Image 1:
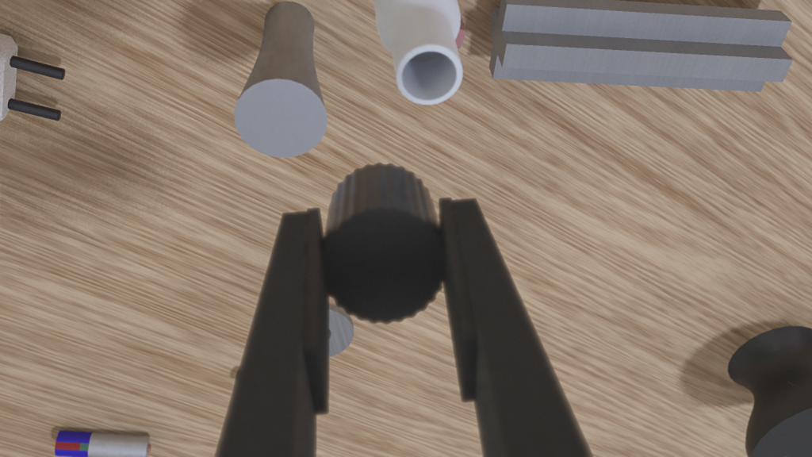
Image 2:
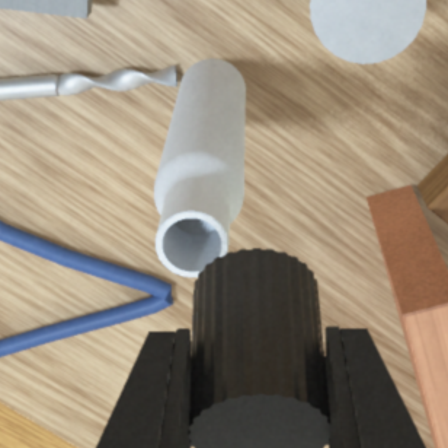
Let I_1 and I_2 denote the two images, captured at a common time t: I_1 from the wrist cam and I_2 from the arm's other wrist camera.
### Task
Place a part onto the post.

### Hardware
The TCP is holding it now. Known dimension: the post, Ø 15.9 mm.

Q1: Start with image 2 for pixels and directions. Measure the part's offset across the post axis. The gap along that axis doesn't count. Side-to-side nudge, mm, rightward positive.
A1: -12.8 mm
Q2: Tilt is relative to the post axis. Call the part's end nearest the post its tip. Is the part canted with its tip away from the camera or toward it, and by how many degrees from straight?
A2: Tip toward the camera, 21°
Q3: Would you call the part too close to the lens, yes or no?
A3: Yes
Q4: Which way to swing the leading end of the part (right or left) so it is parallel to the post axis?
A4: Right
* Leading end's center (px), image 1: (381, 213)
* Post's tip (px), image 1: (429, 76)
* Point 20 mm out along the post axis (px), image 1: (438, 122)
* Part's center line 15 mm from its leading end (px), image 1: (382, 239)
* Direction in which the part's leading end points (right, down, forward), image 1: [-0.04, -0.34, 0.94]
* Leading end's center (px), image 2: (255, 290)
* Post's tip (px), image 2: (191, 245)
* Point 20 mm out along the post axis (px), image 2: (185, 290)
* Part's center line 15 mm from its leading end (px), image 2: (257, 362)
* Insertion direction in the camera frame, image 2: [0.00, -0.37, 0.93]
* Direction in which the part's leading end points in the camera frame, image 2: [-0.02, -0.67, 0.74]
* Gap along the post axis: 37.7 mm
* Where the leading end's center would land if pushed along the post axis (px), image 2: (254, 203)
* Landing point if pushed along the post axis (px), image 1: (373, 115)
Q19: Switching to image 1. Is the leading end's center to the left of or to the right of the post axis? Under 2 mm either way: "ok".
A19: Left
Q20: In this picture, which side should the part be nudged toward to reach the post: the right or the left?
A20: It should be nudged toward the right.
